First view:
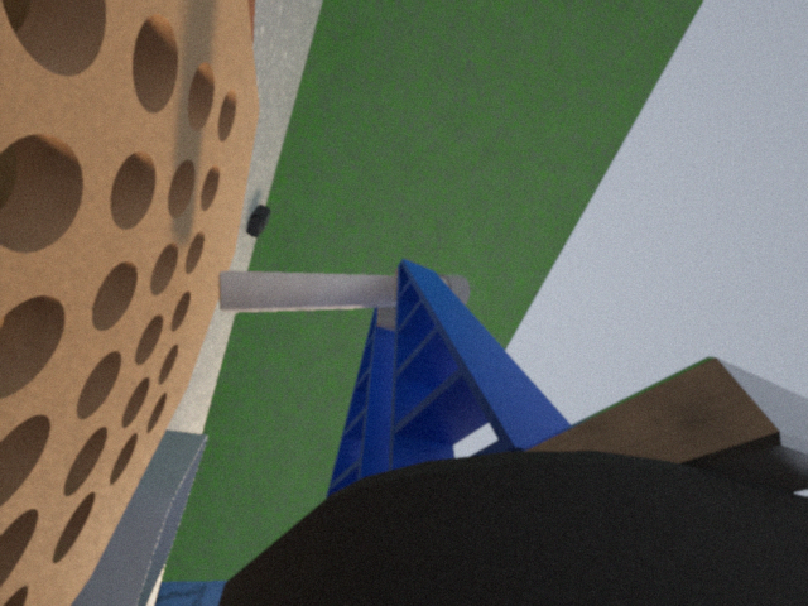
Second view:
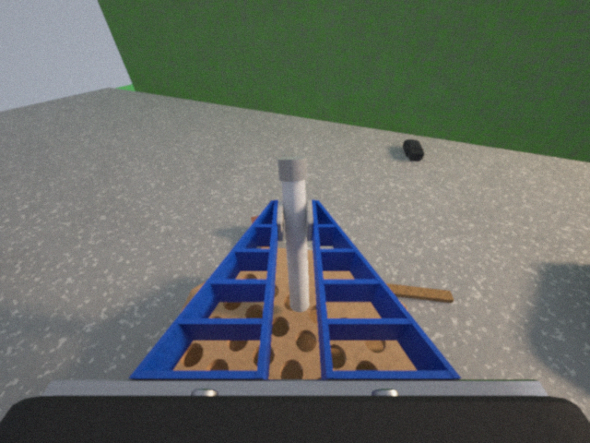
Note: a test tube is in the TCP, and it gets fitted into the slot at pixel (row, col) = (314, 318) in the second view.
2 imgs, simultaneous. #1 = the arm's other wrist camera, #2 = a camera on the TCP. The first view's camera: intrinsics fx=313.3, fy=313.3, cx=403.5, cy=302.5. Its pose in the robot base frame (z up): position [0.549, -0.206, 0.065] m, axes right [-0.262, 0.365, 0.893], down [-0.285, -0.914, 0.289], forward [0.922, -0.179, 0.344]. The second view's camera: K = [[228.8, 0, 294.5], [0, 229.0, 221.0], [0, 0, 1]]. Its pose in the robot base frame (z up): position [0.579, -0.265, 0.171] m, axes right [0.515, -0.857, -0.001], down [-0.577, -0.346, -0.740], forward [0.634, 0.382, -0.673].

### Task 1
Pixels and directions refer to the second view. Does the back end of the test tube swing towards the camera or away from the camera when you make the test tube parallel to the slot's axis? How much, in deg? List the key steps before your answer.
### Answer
If it were straight, the test tube would be seen about 27° from end-on
It's seen about 49° from end-on
Its back end leans 49 - 27 = 22° away from the camera, so its leading end points towards the camera
Final answer: Towards, 22°
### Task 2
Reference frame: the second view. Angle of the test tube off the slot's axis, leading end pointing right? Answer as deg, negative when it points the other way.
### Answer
5
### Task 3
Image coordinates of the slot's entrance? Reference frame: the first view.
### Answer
[181, 311]
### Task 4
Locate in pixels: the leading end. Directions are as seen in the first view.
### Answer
[219, 291]
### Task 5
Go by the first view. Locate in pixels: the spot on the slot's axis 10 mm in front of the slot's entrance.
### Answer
[222, 321]
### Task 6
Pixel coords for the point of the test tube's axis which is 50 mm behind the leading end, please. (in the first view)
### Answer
[391, 291]
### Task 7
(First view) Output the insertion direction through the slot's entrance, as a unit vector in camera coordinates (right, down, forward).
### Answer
[-0.89, -0.29, -0.34]
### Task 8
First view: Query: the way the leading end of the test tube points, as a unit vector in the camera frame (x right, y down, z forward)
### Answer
[-0.84, 0.02, -0.54]
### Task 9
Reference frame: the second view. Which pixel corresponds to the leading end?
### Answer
[299, 306]
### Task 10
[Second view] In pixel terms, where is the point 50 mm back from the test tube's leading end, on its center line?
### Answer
[295, 223]
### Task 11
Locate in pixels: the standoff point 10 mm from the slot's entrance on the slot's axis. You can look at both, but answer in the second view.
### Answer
[319, 305]
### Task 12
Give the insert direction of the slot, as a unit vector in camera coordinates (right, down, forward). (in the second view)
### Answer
[0.00, 0.74, 0.67]
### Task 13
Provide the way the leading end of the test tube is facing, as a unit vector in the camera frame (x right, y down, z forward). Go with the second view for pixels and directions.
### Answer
[0.05, 0.93, 0.36]
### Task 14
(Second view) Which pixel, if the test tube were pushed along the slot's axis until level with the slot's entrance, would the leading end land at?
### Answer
[299, 313]
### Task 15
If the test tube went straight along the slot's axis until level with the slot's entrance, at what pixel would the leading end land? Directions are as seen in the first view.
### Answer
[182, 281]
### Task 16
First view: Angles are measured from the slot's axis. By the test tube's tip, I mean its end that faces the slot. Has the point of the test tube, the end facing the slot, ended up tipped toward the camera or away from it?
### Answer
Toward the camera
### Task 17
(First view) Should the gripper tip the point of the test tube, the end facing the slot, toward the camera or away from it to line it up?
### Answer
Away from it
